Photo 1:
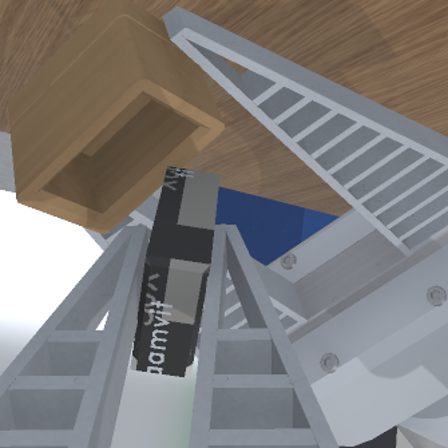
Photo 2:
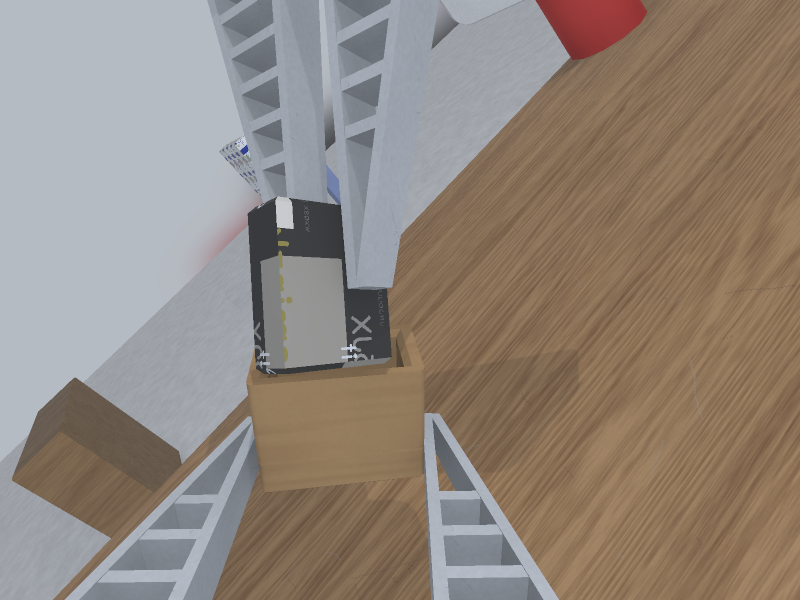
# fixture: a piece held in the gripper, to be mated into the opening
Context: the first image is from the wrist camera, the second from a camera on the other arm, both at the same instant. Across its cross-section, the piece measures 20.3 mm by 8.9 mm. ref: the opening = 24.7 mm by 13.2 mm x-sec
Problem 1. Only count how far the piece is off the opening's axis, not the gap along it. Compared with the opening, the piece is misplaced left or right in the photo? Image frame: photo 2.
Left

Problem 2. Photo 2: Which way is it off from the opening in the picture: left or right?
Left

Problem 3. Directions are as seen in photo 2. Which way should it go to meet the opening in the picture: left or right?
Right

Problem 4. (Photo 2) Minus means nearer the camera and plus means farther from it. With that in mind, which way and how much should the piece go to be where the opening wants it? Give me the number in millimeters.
+14.9 mm

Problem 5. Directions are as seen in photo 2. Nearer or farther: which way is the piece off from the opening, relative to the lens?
Nearer

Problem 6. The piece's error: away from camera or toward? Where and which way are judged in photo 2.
Toward the camera.

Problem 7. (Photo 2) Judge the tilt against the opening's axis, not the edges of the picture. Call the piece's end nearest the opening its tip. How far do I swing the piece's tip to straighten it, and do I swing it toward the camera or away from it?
26.8°, away from the camera
